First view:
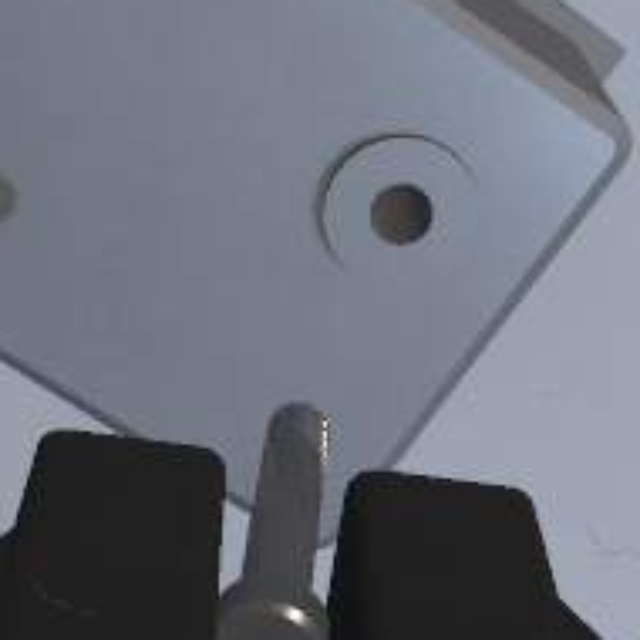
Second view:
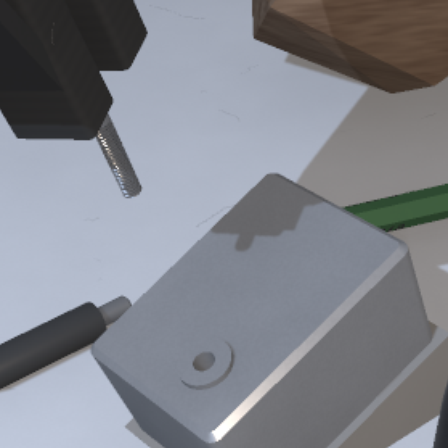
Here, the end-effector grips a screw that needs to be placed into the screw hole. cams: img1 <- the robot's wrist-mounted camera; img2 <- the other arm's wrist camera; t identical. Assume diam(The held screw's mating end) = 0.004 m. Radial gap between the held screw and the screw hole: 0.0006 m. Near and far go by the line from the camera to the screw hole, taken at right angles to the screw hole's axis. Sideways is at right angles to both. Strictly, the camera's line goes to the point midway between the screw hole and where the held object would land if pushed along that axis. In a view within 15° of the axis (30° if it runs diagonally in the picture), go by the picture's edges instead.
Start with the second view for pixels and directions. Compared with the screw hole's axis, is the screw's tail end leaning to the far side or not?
Yes
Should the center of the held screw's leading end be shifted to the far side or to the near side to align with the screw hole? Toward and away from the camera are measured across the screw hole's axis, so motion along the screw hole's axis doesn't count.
Near side
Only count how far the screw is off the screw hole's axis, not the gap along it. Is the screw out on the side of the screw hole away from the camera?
Yes
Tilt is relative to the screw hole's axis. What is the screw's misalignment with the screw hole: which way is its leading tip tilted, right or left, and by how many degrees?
Left, 2 degrees
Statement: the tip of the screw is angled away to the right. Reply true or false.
false
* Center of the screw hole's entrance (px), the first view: x=401, y=214
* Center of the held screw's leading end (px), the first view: x=298, y=429
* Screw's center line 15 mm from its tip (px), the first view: x=284, y=525
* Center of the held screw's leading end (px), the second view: x=132, y=191
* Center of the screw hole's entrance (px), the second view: x=203, y=361
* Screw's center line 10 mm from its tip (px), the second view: x=113, y=150
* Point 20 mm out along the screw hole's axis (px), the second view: x=172, y=302
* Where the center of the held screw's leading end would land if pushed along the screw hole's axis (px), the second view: x=204, y=329
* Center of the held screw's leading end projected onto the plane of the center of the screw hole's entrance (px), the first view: x=296, y=237
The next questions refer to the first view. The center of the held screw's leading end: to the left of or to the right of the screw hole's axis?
Left
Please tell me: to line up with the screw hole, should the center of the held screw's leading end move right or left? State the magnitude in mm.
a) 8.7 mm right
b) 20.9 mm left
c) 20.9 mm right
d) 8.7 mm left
a
